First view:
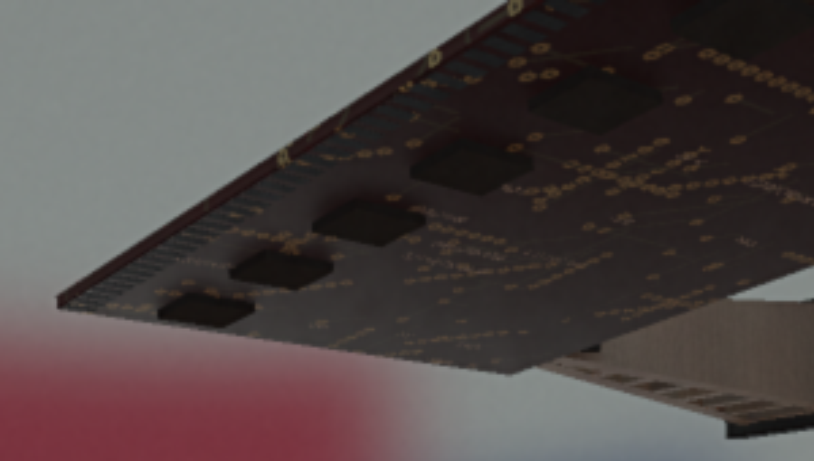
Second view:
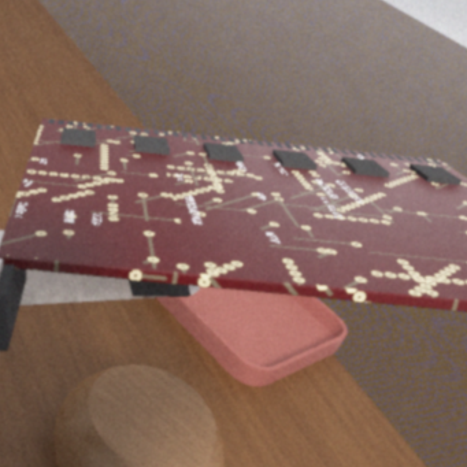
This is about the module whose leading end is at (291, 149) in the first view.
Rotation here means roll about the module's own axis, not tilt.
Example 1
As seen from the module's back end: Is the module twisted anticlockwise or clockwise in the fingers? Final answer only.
clockwise

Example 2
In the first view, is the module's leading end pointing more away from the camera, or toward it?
toward
